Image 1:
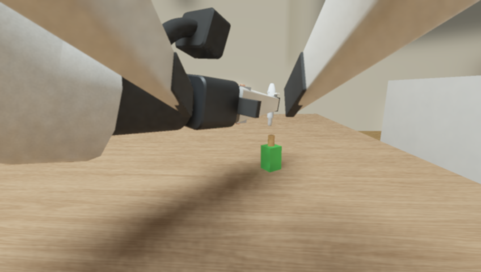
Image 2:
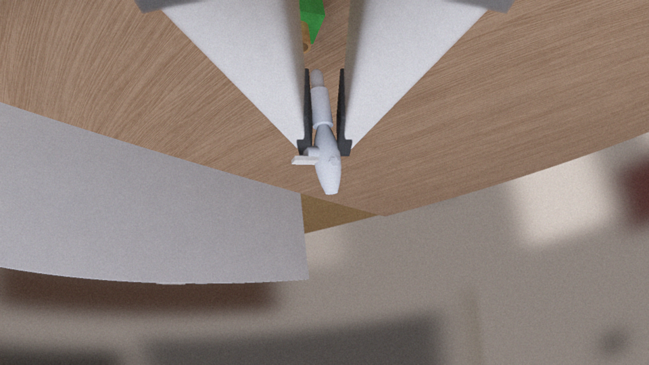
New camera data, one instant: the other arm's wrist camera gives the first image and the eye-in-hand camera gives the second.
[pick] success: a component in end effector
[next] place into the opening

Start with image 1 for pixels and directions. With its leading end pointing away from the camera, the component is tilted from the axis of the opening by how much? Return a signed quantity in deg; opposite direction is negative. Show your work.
If it were straight, the component would be seen about 80° from end-on
It's seen about 84° from end-on
Its rear end leans 84 - 80 = 4° farther from the camera, so its leading end points closer to the camera
Answer: -4
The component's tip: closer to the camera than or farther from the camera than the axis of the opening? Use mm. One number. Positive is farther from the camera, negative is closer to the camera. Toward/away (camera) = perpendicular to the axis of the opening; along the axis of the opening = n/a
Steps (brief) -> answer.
Image 1: leading end at x=269, y=125, opening at x=271, y=135
Image 2: leading end at x=316, y=71, opening at x=301, y=47
Let g be the gap along the axis, d the offset away from image 1's camera, and s the offset to the right in image 1
s ≈ -2.3 mm
In image 1 it looks 12.9 mm out along the axis: 0.98 g + 0.22 d = 12.9
In image 2 it looks 5.5 mm across the axis (right is positive): 0.51 d - 0.86 s = 5.5
Solving: g = 11.6 mm, d = 6.9 mm
Answer: 6.9
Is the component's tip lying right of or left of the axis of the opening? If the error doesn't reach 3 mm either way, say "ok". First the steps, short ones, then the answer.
Leading end at x=269, y=125, opening at x=271, y=135
Gap along the axis ≈ 11.7 mm
Pushed straight in, it lands at x=269, y=134
Its miss has a component of 1.7 px left
Scale that way ≈ 0.74 px/mm
Offset = 1.7 / 0.74 = 2.3 mm
Answer: ok
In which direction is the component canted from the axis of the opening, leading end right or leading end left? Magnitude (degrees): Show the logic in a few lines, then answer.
Leading end at x=269, y=125
50 mm back along its center line: x=271, y=88
If it were straight, that would be at x=270, y=88
The difference has a component of 1.6 px right
At about 0.76 px/mm, that's 1.6 / 0.76 = 2.1 mm
Its rear end leans asin(2.1 / 50) = 2° that way, so its leading end points left
Answer: 2° left
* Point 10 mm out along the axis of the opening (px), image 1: x=271, y=127
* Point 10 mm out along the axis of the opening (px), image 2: x=302, y=63
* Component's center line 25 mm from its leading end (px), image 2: x=322, y=119
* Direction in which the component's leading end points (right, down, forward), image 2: [-0.12, -0.96, 0.25]
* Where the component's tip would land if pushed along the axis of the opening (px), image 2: x=313, y=53
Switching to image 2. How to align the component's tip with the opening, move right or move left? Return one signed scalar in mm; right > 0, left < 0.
-5.4
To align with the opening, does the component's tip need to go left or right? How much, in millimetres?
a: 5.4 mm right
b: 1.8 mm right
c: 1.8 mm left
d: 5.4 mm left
d
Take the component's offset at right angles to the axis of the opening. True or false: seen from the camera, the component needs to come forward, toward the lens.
True
